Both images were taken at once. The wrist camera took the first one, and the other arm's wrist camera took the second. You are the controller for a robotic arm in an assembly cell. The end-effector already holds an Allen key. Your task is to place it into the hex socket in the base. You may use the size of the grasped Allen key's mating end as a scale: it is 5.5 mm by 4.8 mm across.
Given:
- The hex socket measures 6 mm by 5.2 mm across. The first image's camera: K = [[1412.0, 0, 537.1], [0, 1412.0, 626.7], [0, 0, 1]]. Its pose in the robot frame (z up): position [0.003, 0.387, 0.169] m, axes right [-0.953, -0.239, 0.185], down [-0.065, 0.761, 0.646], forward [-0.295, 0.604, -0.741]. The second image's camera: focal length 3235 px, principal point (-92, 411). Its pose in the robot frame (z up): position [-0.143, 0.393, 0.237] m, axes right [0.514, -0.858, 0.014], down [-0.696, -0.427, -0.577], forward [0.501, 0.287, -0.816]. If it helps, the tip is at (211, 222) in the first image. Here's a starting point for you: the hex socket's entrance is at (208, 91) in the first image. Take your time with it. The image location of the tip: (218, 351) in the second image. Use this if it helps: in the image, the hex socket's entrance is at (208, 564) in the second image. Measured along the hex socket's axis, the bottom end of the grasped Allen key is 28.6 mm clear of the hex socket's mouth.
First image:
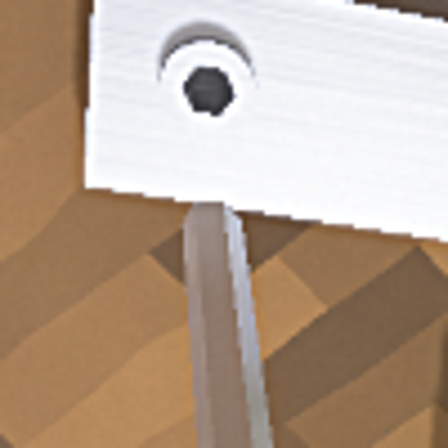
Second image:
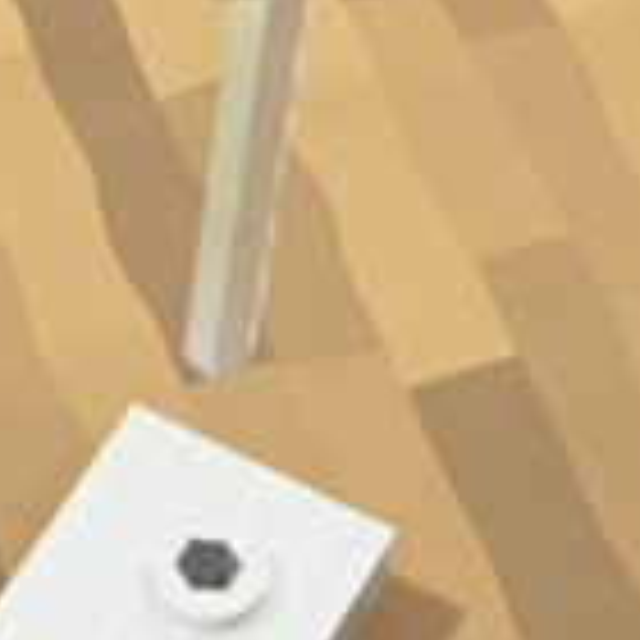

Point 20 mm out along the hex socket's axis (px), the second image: (231, 426)
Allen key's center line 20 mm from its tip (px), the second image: (243, 190)
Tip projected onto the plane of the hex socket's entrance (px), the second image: (186, 555)
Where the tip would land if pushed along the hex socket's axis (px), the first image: (208, 109)

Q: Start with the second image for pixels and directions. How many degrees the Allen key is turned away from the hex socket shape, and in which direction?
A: 14° counterclockwise

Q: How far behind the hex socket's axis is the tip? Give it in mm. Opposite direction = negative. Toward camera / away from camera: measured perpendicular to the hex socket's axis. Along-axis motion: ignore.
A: 0.6

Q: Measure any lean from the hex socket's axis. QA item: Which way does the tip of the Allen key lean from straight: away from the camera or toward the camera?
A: The tip leans 2° away from the camera.

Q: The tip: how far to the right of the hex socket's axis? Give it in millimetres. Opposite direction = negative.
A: -1.9

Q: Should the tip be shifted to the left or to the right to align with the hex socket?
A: Right

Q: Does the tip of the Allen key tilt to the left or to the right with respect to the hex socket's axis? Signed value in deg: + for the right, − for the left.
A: 0
